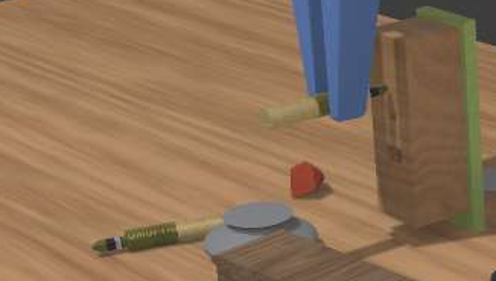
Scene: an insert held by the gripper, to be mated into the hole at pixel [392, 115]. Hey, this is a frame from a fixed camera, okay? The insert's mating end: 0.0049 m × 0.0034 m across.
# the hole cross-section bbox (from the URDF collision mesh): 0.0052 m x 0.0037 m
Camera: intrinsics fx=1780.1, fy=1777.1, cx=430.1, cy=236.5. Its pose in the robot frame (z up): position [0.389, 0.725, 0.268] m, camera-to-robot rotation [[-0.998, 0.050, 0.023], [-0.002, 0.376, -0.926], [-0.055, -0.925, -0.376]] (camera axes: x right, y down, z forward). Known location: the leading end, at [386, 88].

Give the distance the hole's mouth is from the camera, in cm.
69.3 cm
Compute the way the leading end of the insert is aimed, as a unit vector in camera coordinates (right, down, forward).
[0.81, -0.26, 0.52]
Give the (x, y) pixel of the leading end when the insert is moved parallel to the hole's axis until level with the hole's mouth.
[389, 87]
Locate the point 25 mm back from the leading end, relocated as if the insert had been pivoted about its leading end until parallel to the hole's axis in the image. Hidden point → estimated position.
[332, 102]
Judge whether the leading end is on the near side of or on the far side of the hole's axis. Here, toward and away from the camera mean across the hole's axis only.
Near side
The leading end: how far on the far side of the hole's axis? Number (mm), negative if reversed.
-3.3
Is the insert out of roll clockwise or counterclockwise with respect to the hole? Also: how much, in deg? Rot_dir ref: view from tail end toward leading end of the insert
Hard to tell from this view: somewhere between 4° clockwise and 49° counterclockwise. A closer look or another angle would help.
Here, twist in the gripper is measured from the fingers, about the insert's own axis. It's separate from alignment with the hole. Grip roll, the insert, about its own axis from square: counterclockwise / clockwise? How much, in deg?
Hard to tell from this view: probably between 34° clockwise and 19° counterclockwise. A closer look or another angle would help.
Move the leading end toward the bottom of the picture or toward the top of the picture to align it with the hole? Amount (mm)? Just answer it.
10.7 mm down
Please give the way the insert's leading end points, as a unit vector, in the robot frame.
[-0.81, -0.59, 0.00]
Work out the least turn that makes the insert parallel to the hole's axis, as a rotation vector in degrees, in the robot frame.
[0, 0, 1]
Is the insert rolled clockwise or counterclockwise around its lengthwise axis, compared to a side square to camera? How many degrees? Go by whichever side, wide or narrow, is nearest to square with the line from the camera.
Hard to tell from this view: somewhere between 20° clockwise and 33° counterclockwise. I'd look again from closer, or from another side.
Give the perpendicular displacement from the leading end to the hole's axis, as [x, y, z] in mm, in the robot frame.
[-0.5, 0.6, -11.2]
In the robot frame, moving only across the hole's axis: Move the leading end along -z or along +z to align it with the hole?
-z
